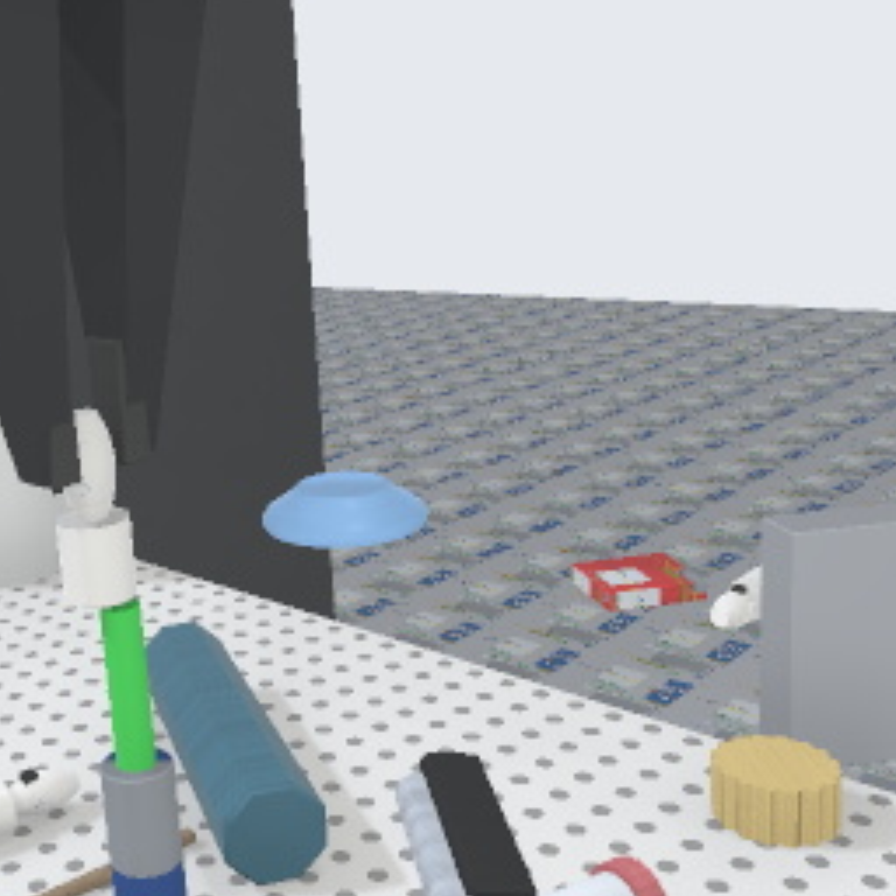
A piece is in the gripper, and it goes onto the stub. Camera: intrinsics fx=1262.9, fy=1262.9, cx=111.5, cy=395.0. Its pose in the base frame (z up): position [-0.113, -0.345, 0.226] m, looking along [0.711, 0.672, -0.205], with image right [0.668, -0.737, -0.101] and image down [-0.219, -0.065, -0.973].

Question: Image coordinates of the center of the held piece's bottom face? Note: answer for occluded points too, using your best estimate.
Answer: (100, 595)
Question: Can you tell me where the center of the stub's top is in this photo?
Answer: (119, 603)
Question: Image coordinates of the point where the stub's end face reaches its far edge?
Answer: (118, 596)
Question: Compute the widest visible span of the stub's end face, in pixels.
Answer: 41 px
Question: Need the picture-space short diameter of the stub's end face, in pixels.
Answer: 15 px
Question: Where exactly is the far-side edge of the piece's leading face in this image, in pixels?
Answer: (99, 582)
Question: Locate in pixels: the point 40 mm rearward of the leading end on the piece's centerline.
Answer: (81, 419)
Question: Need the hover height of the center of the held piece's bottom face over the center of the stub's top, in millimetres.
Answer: 2 mm
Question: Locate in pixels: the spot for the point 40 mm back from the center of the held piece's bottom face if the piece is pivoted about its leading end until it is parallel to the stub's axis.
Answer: (81, 419)
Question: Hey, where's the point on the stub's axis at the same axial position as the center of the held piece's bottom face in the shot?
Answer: (118, 596)
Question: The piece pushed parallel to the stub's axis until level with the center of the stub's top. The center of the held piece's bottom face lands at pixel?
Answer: (101, 602)
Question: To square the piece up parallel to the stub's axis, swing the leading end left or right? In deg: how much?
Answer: 0°
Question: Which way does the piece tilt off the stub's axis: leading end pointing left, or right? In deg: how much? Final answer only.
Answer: 0°
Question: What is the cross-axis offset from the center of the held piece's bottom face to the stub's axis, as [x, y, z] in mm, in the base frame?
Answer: [1.2, -4.2, 0.0]
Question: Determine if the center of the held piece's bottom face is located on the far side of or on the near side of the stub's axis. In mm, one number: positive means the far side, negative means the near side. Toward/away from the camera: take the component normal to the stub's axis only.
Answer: 2
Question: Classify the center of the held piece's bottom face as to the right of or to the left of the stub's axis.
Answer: Left
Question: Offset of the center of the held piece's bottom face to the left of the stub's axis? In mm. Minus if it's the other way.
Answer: 4
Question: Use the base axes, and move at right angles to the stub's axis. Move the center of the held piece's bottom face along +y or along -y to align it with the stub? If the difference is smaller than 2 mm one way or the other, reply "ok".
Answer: -y
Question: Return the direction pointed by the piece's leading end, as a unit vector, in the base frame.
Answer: [0.00, 0.00, -1.00]
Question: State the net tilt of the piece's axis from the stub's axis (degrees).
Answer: 0°
